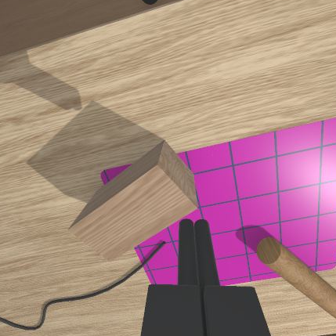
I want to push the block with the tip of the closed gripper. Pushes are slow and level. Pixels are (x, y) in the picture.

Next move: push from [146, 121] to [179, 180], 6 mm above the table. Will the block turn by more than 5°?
Yes.

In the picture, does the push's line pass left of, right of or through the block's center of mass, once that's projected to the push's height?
Right of it

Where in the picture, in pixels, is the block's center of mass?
[138, 198]
